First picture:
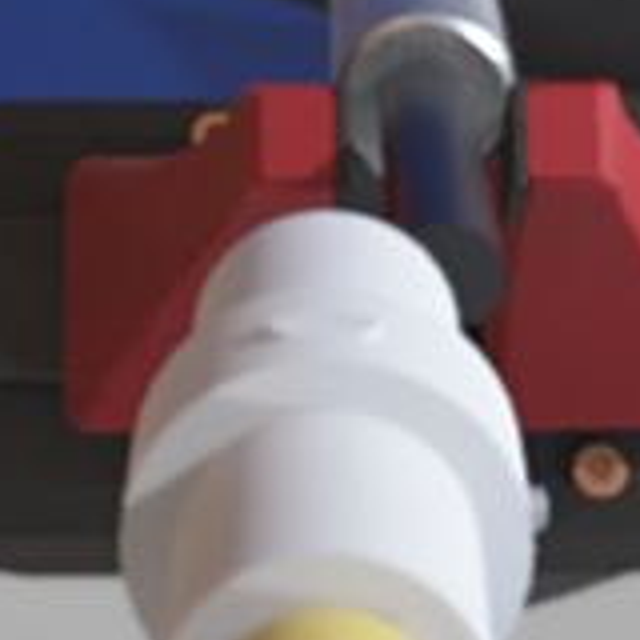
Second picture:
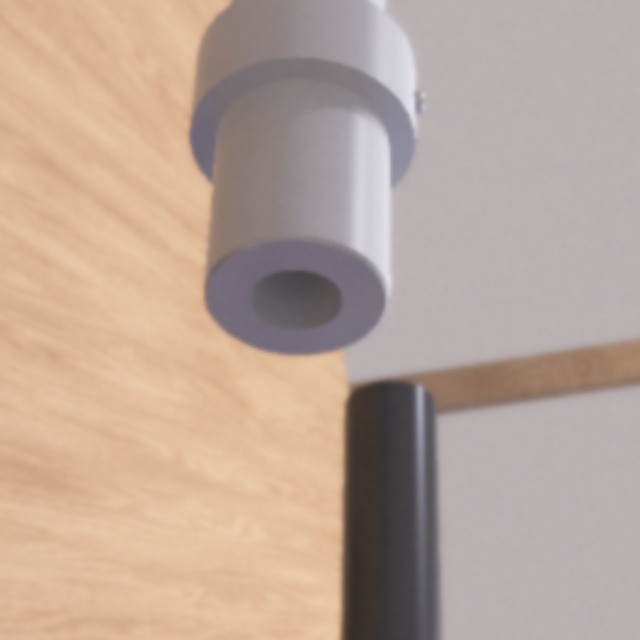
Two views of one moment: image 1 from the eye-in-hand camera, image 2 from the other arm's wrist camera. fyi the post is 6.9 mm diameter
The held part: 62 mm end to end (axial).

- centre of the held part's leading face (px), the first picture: (325, 333)
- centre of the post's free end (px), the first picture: (446, 276)
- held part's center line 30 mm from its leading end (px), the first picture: (326, 575)
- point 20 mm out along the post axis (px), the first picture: (464, 412)
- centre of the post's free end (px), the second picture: (390, 407)
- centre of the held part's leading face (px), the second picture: (296, 300)
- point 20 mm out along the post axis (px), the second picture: (389, 211)
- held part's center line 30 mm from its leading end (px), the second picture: (306, 50)
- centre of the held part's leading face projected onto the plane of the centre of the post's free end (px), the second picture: (291, 416)
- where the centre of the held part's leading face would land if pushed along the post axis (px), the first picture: (324, 261)
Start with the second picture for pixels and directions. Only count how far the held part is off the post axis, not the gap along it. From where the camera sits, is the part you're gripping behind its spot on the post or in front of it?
Behind
